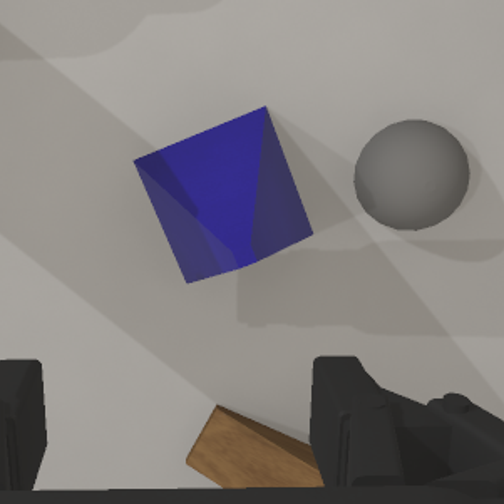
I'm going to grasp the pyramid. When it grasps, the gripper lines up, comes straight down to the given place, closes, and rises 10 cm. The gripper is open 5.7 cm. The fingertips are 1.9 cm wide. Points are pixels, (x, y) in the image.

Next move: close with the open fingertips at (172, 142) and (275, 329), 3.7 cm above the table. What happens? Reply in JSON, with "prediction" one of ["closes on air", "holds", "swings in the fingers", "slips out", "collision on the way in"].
{"prediction": "holds"}
